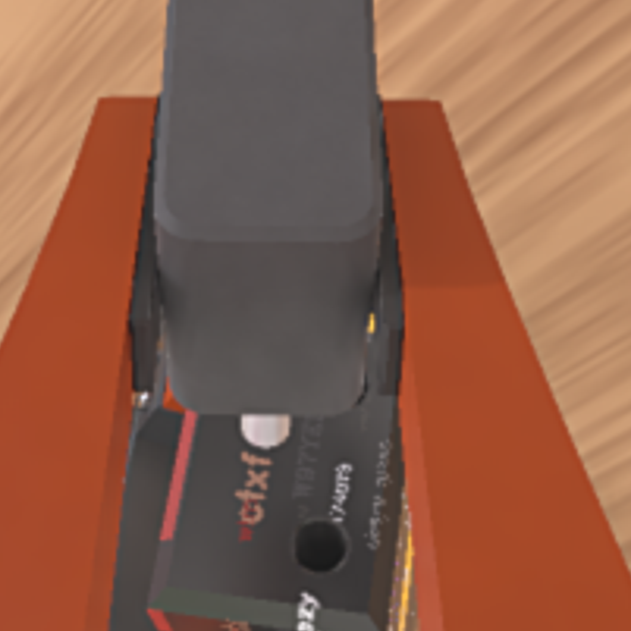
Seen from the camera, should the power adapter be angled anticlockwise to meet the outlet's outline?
No

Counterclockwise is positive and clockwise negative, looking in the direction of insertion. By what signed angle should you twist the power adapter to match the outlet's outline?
-9°

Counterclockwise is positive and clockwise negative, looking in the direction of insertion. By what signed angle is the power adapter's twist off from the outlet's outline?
+9°

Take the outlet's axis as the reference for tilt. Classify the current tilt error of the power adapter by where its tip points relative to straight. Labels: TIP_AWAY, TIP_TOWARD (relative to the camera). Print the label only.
TIP_TOWARD

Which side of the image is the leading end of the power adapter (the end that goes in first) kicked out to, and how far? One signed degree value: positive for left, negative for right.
7°

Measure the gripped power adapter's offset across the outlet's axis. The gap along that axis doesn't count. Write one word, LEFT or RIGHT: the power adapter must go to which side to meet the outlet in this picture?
RIGHT

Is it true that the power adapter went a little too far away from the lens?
Yes

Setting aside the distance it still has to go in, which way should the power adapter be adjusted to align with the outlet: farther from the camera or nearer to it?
Nearer
